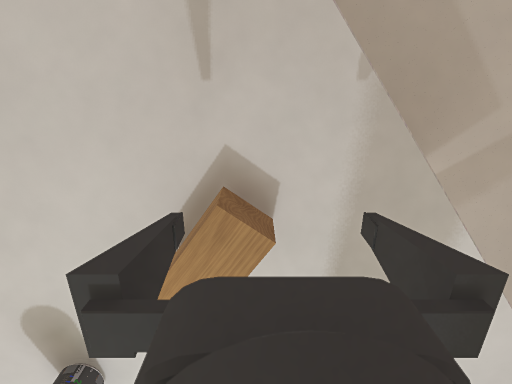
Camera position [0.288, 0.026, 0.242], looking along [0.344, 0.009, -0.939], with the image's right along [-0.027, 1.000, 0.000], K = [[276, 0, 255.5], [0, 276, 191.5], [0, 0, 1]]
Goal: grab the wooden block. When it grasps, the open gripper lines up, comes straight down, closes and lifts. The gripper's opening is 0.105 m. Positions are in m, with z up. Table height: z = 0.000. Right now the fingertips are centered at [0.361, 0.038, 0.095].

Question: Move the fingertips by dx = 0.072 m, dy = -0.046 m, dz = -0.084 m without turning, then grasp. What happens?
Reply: It's held firmly, and lifts cleanly.
